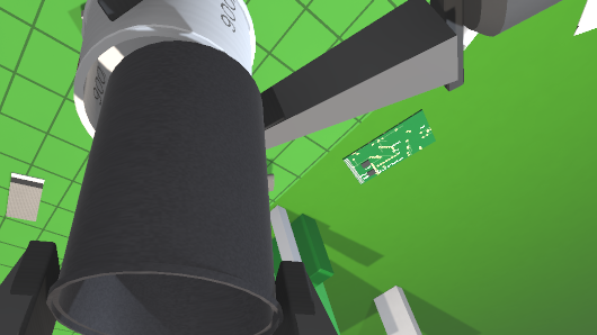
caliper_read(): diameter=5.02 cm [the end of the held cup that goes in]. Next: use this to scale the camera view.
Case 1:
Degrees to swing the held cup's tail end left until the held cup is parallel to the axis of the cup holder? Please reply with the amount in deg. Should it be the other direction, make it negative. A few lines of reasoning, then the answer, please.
Leading end at (184, 111)
50 mm back along its center line: (173, 247)
If it were straight, that would be at (176, 241)
The difference has a component of 3.2 px left
At about 3.58 px/mm, that's 3.2 / 3.58 = 0.9 mm
Its tail end leans asin(0.9 / 50) = 1° that way, so its leading end points right
=> -1
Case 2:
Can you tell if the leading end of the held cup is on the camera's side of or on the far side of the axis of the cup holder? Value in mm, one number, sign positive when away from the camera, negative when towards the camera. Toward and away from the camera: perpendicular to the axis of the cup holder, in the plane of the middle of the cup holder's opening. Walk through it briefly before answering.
Leading end at (184, 111), cup holder at (164, 112)
Gap along the axis ≈ 2.0 mm
Pushed straight in, it lands at (184, 106)
Its miss has a component of 8.3 px towards the camera
Scale that way ≈ 2.49 px/mm
Offset = 8.3 / 2.49 = 3.3 mm
=> -3.3
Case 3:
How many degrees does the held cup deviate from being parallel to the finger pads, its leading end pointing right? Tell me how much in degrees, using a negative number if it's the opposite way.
1
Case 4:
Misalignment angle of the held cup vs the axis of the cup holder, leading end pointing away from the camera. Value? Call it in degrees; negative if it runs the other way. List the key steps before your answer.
If it were straight, the held cup would be seen about 41° from end-on
It's seen about 46° from end-on
Its tail end leans 46 - 41 = 5° away from the camera, so its leading end points towards the camera
=> -5
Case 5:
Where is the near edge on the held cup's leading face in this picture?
(191, 41)
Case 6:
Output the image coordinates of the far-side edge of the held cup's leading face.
(179, 161)
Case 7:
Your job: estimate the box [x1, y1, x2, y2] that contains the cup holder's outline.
[83, 36, 243, 168]
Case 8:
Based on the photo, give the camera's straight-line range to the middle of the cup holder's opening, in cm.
16.5 cm
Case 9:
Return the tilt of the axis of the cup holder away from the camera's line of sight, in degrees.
42°
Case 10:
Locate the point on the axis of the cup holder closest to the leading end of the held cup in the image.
(164, 117)
